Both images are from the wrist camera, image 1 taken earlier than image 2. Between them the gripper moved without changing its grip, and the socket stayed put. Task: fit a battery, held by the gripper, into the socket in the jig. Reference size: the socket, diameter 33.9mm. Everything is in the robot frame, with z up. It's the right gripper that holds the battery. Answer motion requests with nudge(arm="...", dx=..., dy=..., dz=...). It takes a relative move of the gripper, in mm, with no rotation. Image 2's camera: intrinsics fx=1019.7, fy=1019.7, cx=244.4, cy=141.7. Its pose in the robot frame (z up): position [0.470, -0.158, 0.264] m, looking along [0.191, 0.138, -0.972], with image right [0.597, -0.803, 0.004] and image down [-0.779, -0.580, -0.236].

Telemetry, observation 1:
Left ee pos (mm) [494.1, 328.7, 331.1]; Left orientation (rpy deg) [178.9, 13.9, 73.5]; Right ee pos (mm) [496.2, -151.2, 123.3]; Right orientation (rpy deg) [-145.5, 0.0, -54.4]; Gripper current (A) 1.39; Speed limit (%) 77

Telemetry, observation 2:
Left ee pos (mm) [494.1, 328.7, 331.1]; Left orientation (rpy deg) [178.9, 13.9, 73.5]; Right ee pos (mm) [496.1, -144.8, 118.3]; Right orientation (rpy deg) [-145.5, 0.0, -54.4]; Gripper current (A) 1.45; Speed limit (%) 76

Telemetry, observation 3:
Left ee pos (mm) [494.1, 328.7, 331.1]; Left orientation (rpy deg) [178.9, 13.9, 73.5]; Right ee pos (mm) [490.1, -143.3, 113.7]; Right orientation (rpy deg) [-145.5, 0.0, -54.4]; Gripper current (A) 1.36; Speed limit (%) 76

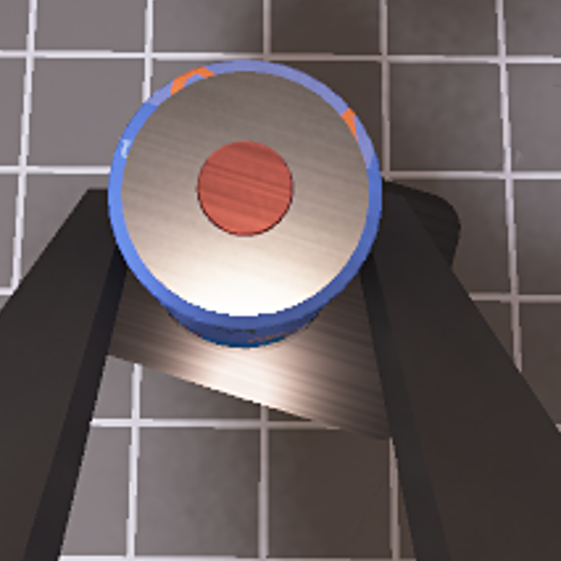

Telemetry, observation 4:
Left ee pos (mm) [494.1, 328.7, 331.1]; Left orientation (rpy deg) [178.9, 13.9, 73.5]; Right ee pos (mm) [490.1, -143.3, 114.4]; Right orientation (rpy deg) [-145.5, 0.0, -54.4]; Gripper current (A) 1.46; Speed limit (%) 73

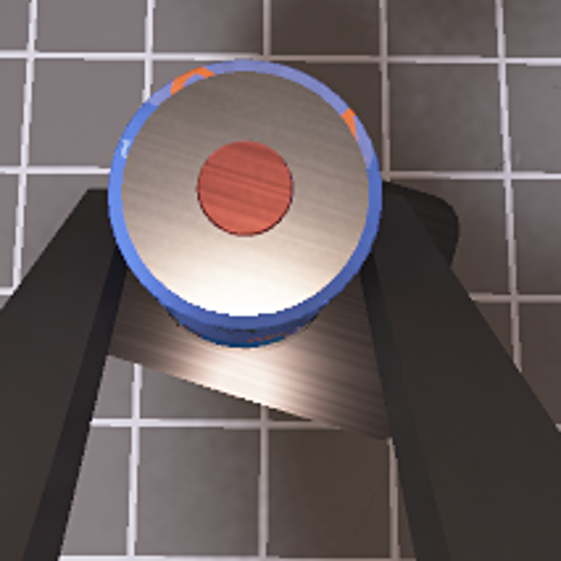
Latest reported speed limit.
73%

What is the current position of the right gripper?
[490.1, -143.3, 114.4]
